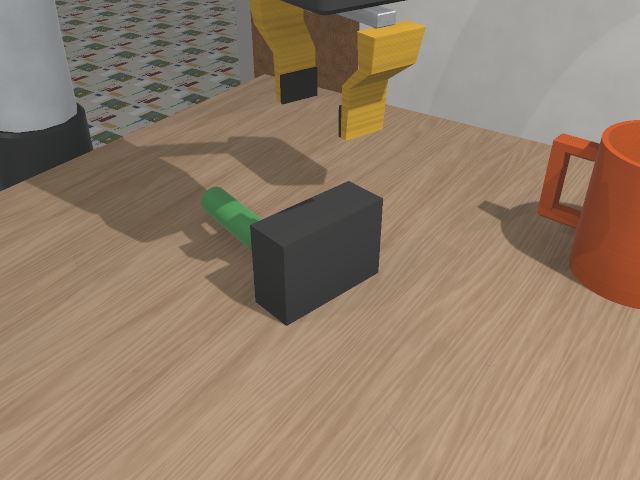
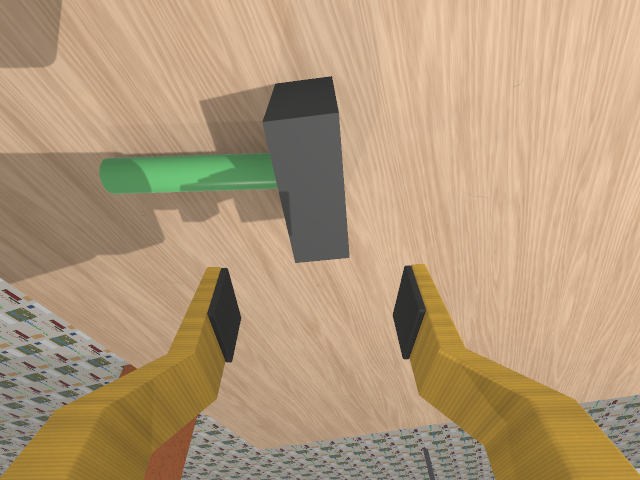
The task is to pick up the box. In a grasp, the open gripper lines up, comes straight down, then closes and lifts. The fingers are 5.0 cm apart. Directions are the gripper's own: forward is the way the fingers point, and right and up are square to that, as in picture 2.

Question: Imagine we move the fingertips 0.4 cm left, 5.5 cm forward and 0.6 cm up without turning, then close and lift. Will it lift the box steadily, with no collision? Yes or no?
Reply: No
